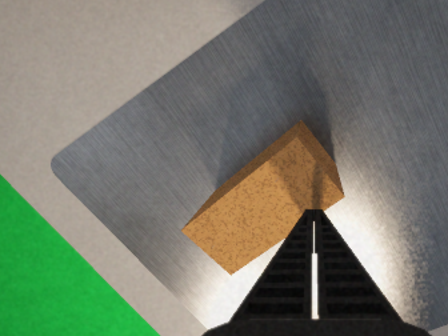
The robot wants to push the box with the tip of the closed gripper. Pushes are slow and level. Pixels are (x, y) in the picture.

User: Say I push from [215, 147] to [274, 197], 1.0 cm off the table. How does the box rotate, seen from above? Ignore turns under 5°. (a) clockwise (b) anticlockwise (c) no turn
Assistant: b
